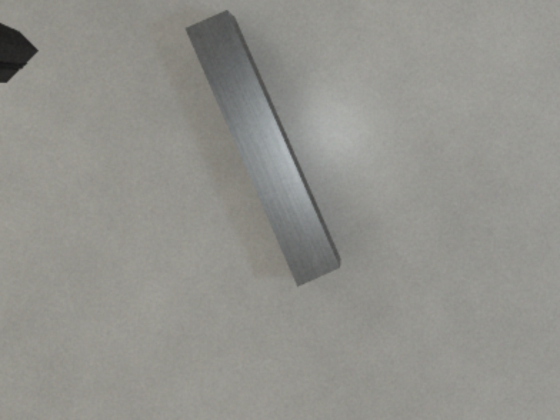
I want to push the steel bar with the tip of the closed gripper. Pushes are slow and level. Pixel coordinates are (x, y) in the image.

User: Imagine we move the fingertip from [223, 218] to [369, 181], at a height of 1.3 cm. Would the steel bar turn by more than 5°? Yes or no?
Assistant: Yes
